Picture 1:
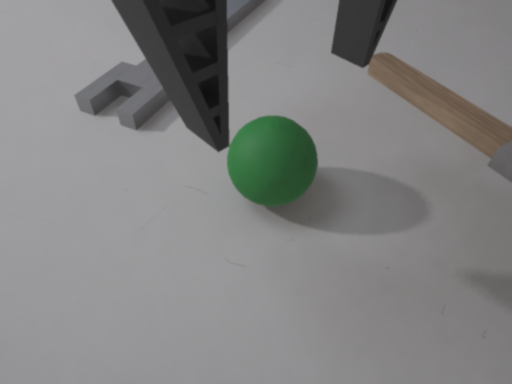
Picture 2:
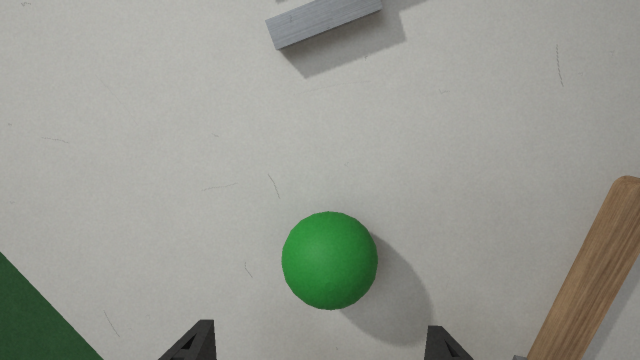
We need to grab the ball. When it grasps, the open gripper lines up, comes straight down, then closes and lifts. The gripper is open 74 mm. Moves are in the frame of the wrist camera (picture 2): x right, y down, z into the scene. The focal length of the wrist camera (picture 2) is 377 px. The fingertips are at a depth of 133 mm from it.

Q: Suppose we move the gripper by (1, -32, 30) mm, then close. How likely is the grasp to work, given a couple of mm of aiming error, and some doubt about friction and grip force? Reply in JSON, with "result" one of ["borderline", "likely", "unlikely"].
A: {"result": "borderline"}

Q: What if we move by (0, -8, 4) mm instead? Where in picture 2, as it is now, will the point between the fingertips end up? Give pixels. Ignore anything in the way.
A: (320, 315)

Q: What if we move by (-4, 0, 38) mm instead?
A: (312, 306)

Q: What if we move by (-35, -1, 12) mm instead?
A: (229, 326)

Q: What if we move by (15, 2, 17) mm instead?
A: (357, 330)
